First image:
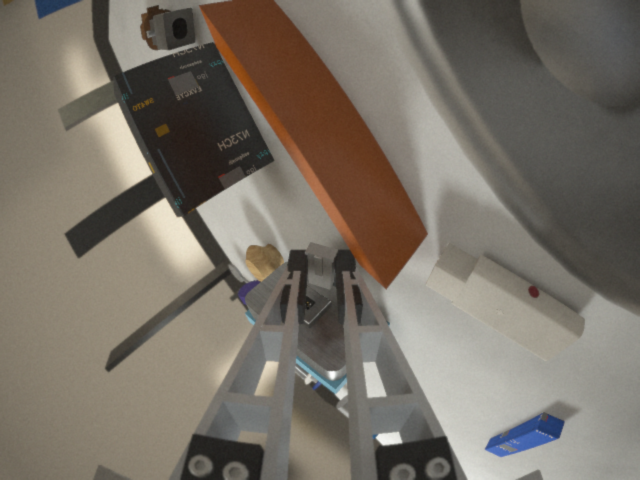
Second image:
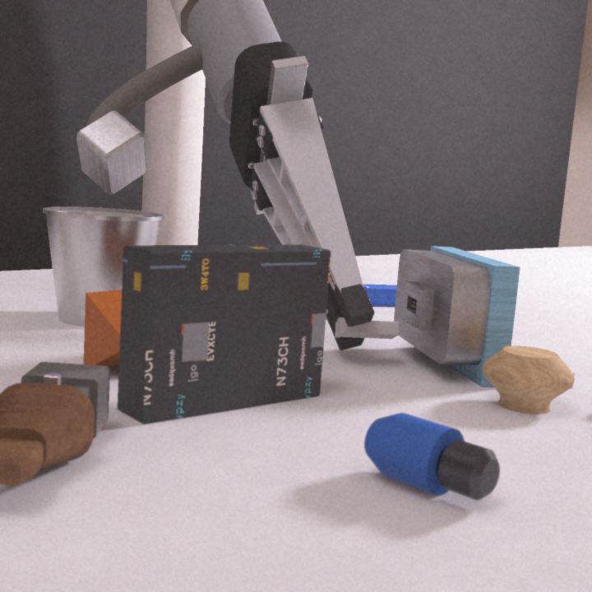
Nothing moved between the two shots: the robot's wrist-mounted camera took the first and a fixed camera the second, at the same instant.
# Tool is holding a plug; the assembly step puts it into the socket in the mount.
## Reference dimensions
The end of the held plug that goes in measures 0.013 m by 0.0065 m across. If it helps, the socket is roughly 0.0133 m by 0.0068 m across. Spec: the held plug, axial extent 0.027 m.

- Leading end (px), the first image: [321, 282]
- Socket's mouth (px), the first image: [303, 300]
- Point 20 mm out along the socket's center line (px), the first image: [298, 278]
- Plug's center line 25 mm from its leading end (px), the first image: [321, 253]
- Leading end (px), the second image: [395, 330]
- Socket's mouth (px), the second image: [411, 304]
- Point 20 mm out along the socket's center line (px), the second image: [370, 303]
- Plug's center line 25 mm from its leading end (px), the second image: [342, 328]
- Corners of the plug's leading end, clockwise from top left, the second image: [392, 325], [398, 321], [398, 335], [392, 339]
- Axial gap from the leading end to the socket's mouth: 5.8 mm
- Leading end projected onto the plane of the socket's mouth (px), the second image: [407, 330]
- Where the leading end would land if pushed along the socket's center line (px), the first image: [322, 288]
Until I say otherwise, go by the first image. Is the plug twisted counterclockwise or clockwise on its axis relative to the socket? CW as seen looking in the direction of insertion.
Counterclockwise
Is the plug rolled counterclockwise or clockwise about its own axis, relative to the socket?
Counterclockwise
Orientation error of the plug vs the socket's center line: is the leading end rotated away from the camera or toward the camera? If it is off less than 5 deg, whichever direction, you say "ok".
ok
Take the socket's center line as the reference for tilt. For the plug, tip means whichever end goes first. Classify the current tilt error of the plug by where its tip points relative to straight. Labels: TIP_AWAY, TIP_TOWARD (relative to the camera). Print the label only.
TIP_AWAY
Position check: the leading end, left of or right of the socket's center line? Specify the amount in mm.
Right, 11.7 mm
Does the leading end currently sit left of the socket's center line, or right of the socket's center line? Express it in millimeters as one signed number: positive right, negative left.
+11.7
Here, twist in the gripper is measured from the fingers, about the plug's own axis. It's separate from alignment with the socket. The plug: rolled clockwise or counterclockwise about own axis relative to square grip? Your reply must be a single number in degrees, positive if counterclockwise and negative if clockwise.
-20
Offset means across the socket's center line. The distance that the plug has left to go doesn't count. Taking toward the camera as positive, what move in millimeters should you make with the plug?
6.3 mm
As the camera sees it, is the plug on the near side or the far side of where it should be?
the far side
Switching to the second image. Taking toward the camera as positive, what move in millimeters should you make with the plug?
5.0 mm
